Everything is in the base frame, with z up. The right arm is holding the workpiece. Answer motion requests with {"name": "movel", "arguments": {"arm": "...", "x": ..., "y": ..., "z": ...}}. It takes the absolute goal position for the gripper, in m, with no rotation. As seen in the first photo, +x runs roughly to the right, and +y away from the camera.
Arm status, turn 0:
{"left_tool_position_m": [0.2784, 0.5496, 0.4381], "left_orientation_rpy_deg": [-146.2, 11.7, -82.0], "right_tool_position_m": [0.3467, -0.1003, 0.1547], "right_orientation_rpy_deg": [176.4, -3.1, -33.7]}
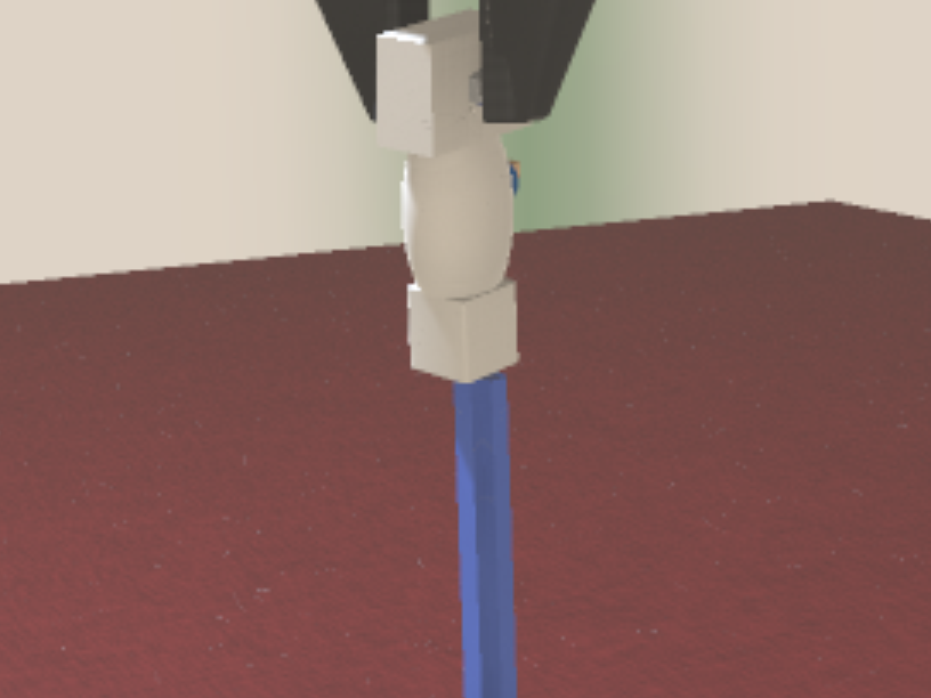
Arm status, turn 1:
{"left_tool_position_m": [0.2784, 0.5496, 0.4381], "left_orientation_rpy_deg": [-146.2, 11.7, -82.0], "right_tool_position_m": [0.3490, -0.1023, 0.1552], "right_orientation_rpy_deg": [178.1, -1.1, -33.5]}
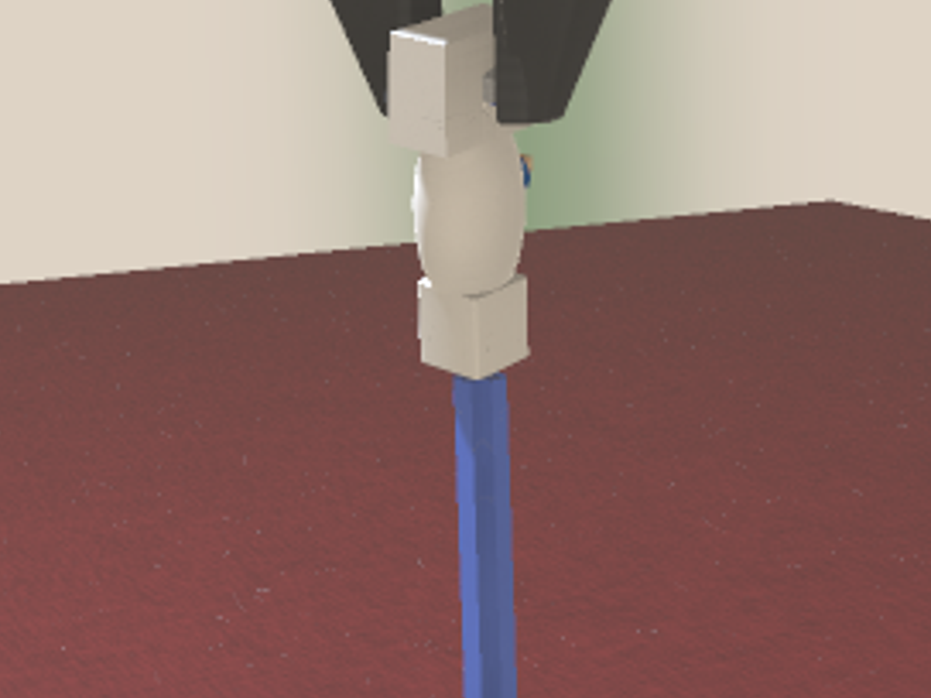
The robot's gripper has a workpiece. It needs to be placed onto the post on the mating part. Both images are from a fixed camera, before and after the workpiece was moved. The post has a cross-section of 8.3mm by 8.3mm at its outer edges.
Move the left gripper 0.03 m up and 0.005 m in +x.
{"name": "movel", "arguments": {"arm": "left", "x": 0.2834, "y": 0.5496, "z": 0.4681}}
